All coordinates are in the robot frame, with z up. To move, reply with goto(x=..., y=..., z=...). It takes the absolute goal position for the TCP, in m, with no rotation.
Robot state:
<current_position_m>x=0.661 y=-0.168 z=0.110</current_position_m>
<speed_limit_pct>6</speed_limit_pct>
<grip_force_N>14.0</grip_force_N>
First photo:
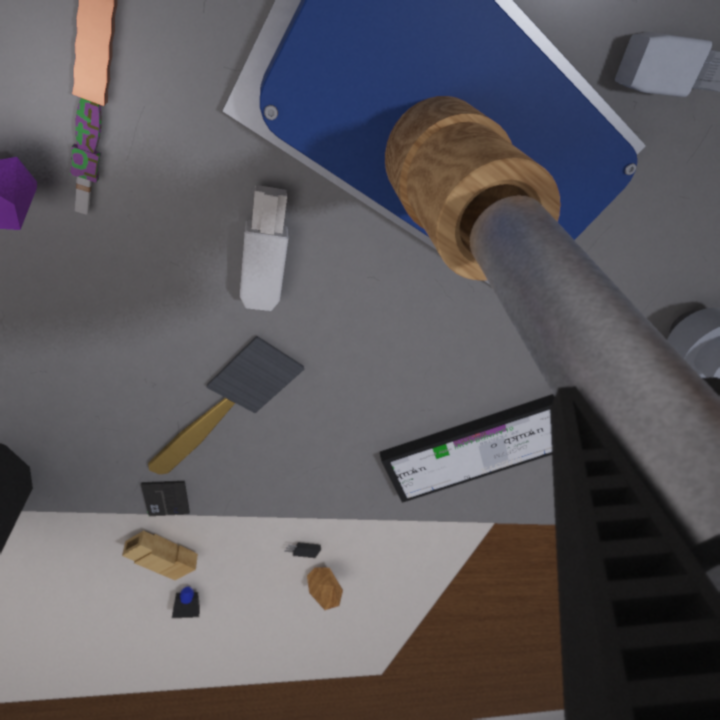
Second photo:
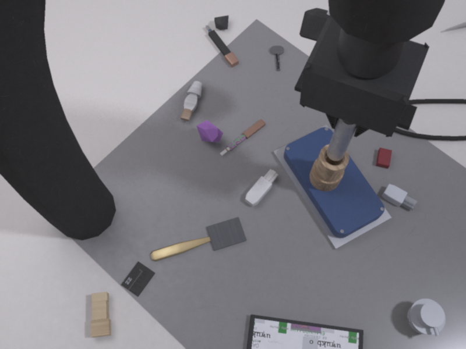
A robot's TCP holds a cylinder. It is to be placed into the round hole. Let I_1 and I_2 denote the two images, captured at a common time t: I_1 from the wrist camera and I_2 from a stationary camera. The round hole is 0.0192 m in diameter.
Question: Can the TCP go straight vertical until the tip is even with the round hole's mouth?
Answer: goto(x=0.661, y=-0.168, z=0.105)
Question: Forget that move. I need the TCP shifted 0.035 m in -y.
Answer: goto(x=0.661, y=-0.203, z=0.110)
